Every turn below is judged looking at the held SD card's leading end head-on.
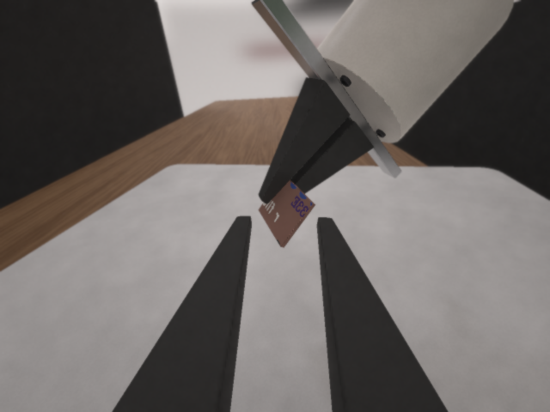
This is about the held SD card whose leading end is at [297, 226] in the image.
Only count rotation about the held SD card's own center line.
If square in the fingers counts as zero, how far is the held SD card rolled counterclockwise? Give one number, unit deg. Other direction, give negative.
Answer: +7.1
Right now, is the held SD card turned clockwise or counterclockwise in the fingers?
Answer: Counterclockwise
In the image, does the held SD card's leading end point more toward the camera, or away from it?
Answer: Toward
